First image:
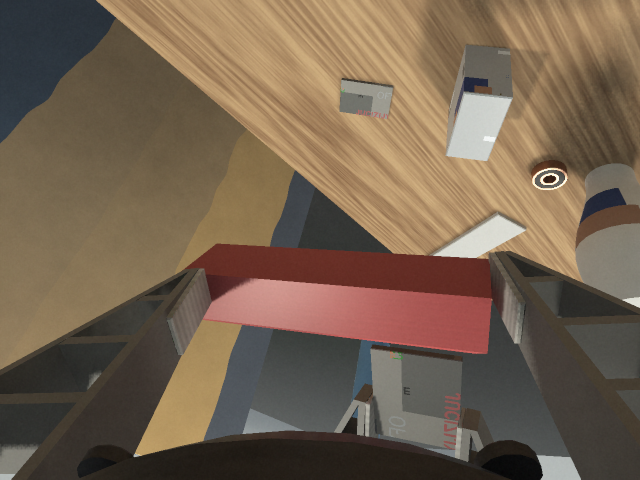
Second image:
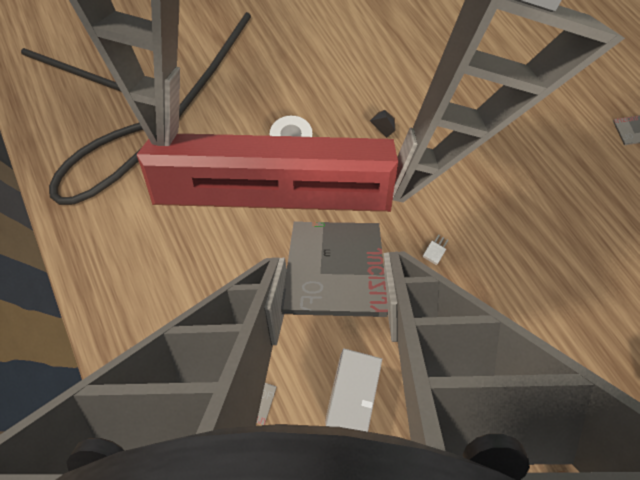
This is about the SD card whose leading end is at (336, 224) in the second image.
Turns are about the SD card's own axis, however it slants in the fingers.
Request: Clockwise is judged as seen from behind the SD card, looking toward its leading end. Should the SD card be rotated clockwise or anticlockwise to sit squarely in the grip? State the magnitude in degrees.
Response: 5° anticlockwise
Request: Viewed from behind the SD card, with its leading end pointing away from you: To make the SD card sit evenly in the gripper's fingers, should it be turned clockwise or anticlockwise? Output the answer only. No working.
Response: Anticlockwise
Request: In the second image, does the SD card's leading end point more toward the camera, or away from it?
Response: Away
